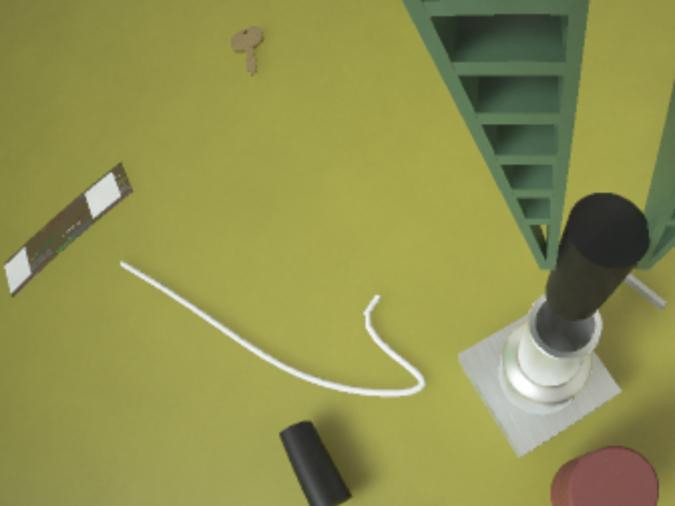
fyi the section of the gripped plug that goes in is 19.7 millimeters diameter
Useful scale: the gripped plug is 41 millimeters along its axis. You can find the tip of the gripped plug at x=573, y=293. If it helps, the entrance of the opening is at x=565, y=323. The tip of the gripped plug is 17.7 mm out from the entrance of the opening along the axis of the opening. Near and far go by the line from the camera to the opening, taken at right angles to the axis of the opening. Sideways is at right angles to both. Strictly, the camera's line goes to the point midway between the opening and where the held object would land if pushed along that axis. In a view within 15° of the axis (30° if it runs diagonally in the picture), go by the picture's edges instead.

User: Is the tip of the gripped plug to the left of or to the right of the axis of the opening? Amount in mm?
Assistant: 1.7 mm left
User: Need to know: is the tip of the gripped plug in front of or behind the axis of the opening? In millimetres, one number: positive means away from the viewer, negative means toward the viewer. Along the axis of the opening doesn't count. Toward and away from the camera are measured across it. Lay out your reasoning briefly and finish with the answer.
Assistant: Lower end at x=573, y=293, opening at x=565, y=323
Gap along the axis ≈ 17.7 mm
Pushed straight in, it lands at x=564, y=312
Its miss has a component of 9.4 px away from the viewer
Scale that way ≈ 2.76 px/mm
Offset = 9.4 / 2.76 = 3.4 mm
Answer: 3.4
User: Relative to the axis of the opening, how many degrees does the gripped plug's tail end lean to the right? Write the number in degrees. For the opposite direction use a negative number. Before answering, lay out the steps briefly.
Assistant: Lower end at x=573, y=293
30 mm back along its center line: x=598, y=250
If it were straight, that would be at x=592, y=250
The difference has a component of 4.6 px to the right
At about 3.86 px/mm, that's 4.6 / 3.86 = 1.2 mm
Its tail end leans asin(1.2 / 30) = 2° that way, so its lower end points to the left
Answer: 2
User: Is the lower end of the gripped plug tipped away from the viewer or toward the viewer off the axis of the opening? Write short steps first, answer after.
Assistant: Lower end at x=573, y=293
30 mm back along its center line: x=598, y=250
If it were straight, that would be at x=592, y=250
The difference has a component of 2.7 px away from the viewer
At about 3.39 px/mm, that's 2.7 / 3.39 = 0.8 mm
Its tail end leans asin(0.8 / 30) = 2° that way, so its lower end points toward the viewer
Answer: Toward
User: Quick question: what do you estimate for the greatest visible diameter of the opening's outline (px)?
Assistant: 61
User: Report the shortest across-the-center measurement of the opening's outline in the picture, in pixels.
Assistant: 57
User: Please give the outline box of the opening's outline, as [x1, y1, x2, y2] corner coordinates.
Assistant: [535, 295, 595, 352]
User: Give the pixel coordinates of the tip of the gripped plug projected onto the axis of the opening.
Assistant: x=574, y=304
